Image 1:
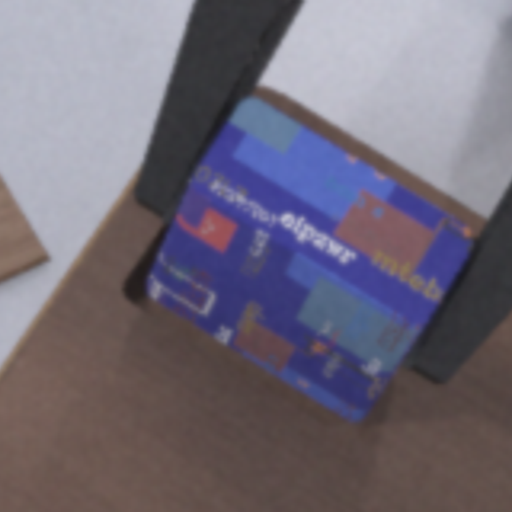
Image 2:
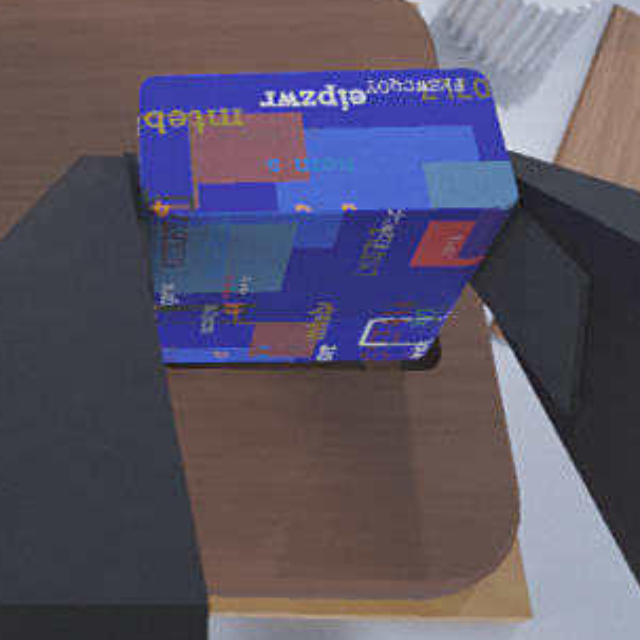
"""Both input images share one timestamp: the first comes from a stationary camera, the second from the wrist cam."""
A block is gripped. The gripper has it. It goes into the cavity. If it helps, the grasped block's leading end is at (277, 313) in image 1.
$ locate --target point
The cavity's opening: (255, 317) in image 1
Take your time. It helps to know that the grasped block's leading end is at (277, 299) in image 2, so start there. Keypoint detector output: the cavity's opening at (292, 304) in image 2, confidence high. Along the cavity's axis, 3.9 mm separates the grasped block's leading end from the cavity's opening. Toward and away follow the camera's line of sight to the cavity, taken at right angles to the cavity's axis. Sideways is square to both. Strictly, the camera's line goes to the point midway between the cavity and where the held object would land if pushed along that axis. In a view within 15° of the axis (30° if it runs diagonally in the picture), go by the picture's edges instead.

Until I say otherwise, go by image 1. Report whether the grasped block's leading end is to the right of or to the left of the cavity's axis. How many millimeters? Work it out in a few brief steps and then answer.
Leading end at (277, 313), cavity at (255, 317)
Gap along the axis ≈ 3.9 mm
Pushed straight in, it lands at (272, 323)
Its miss has a component of 18.2 px to the right
Scale that way ≈ 6.52 px/mm
Offset = 18.2 / 6.52 = 2.8 mm
Answer: right, 2.8 mm
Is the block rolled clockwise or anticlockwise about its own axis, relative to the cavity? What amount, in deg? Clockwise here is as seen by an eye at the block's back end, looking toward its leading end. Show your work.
Across its leading end, its midline runs from (169, 246) to (387, 381)
Matched to the cavity, that would run from (170, 245) to (386, 382)
So it's rolled about 1° anticlockwise
Answer: anticlockwise, 1 deg
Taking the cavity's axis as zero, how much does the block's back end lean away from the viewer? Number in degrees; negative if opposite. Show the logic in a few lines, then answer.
If it were straight, the block would be seen about 26° from end-on
It's seen about 22° from end-on
Its back end leans 26 - 22 = 4° toward the viewer, so its leading end points away from the viewer
Answer: -4
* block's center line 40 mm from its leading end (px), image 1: (328, 220)
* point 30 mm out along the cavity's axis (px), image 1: (294, 238)
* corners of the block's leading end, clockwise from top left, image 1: (198, 202), (414, 335), (359, 427), (140, 291)
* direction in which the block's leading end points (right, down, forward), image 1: [-0.11, 0.42, 0.90]
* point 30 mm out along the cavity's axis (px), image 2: (327, 220)
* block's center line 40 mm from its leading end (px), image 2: (316, 157)
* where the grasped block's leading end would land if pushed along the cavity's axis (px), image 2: (273, 308)
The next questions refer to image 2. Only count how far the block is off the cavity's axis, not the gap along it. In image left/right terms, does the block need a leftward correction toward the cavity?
No
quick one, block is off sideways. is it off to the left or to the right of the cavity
to the left
